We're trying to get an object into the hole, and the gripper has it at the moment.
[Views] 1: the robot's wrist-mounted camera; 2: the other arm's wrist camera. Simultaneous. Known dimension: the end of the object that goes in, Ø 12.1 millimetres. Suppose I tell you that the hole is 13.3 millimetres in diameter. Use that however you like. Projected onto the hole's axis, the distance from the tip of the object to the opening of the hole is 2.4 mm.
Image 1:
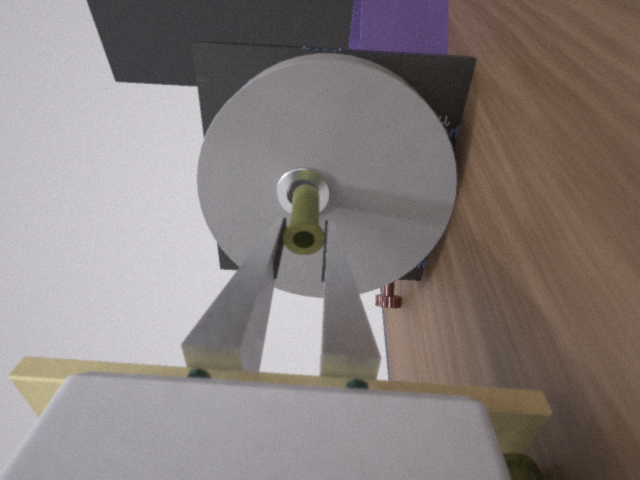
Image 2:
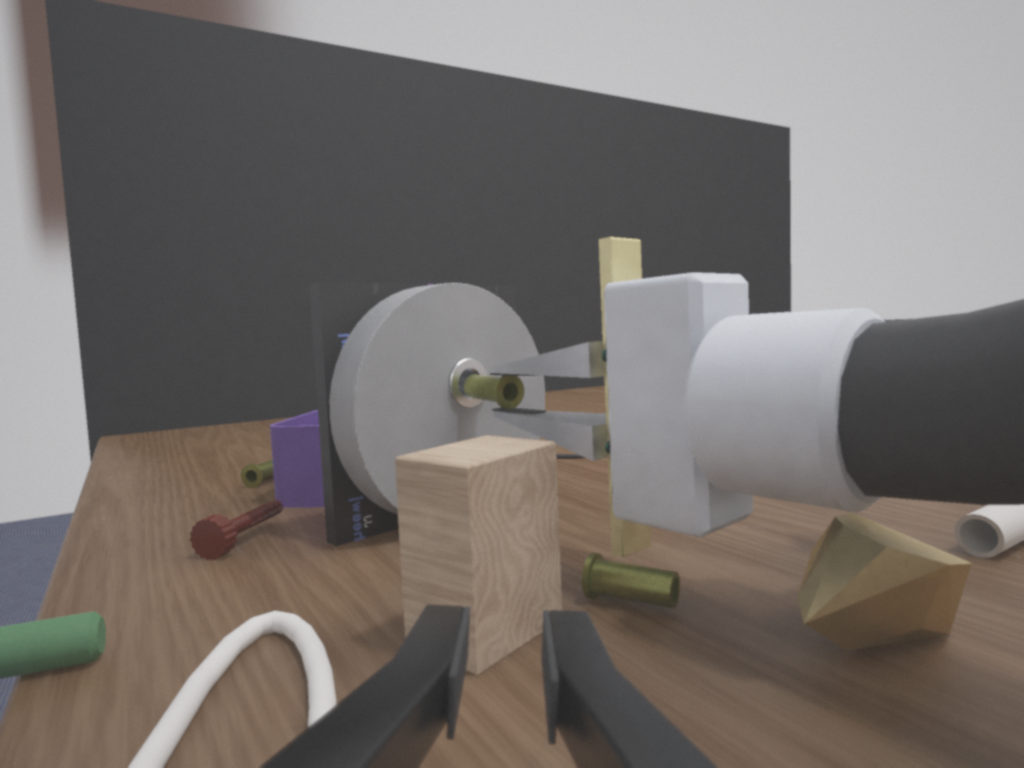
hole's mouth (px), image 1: [303, 194]
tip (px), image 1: [306, 195]
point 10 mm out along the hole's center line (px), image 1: [301, 204]
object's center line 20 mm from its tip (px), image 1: [304, 222]
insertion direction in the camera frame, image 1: [0.03, -0.54, 0.84]
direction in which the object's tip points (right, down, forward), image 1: [0.00, -0.64, 0.77]
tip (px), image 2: [474, 386]
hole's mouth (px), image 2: [470, 383]
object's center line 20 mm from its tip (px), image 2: [496, 389]
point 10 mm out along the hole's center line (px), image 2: [483, 383]
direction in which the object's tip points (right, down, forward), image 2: [-0.59, -0.08, 0.81]
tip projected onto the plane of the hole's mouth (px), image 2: [471, 386]
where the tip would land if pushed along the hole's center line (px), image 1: [306, 193]
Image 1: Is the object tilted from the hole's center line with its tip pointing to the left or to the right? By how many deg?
left, 3°
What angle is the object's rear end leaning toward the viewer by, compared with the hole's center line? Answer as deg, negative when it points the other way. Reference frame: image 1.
-7
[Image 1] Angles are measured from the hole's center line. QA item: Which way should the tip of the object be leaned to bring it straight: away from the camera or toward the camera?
The tip should be leaned 7° away from the camera.
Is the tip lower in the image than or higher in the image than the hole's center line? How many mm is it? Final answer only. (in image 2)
lower, 1.6 mm
